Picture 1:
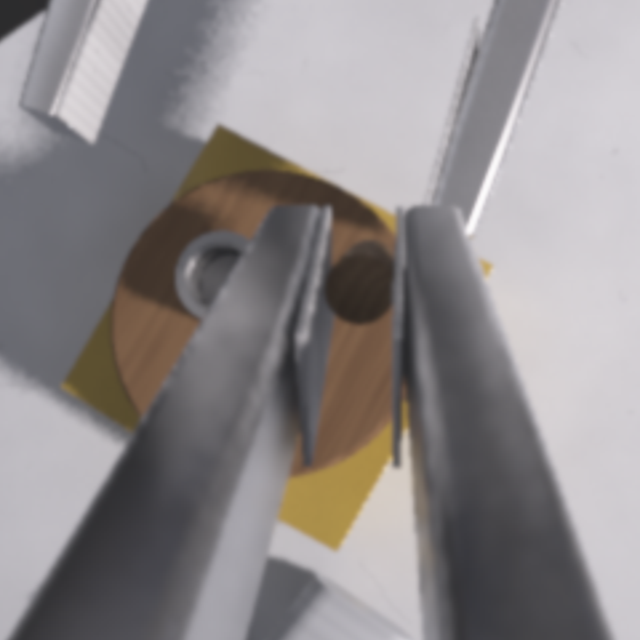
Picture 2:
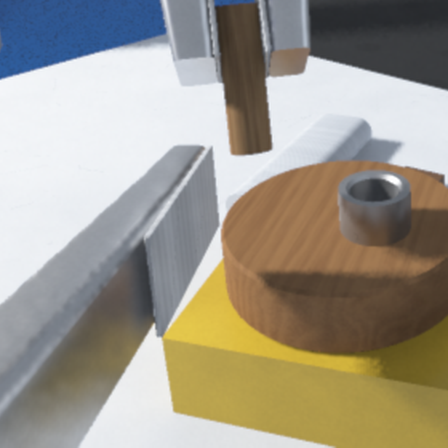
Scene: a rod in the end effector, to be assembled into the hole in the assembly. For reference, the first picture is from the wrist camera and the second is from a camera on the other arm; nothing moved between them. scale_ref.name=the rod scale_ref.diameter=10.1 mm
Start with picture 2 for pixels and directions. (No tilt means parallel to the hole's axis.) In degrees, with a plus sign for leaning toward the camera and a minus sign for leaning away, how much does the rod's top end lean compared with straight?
-15°

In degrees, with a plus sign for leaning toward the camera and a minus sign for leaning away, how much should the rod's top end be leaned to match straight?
+15°

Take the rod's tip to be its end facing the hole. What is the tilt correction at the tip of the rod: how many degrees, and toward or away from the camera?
15° away from the camera

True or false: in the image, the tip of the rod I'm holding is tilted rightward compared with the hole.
True

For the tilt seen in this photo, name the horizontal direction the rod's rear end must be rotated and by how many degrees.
Right, 2°

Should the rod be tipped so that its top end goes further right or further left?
right

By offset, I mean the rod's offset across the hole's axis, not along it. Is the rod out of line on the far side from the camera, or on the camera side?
On the camera side, 3.2 mm.

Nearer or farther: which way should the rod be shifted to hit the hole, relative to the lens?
Farther

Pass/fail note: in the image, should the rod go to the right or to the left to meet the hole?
To the right

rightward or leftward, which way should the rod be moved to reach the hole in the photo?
rightward

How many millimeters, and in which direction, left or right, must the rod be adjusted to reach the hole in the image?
29.0 mm, right
